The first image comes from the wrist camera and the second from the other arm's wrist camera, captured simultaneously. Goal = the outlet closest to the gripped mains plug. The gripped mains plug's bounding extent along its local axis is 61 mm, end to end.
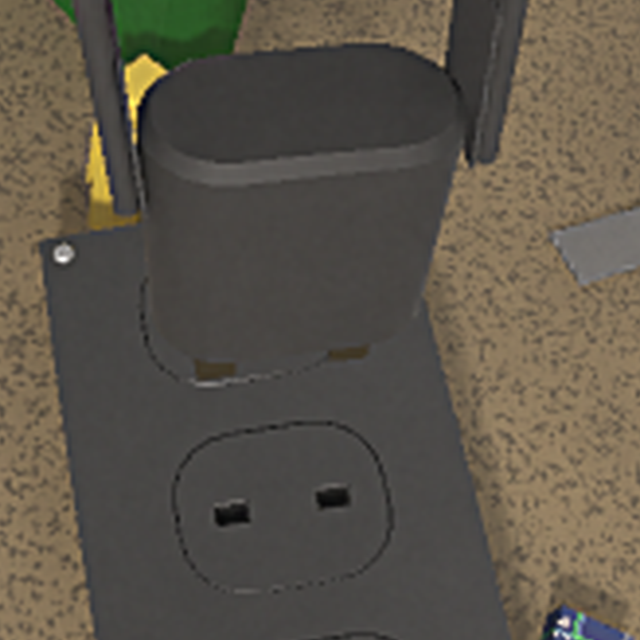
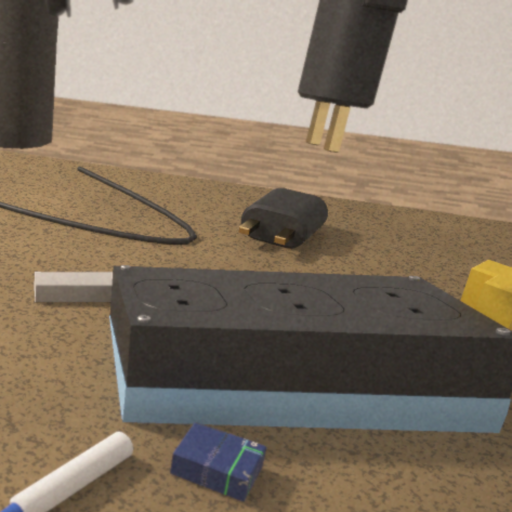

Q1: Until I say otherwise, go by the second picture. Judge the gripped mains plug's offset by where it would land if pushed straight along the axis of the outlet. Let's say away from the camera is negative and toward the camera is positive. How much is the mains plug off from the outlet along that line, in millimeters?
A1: -3.8 mm
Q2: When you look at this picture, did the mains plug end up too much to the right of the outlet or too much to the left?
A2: right
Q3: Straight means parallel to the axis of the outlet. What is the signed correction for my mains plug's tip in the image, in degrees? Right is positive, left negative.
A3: 6°
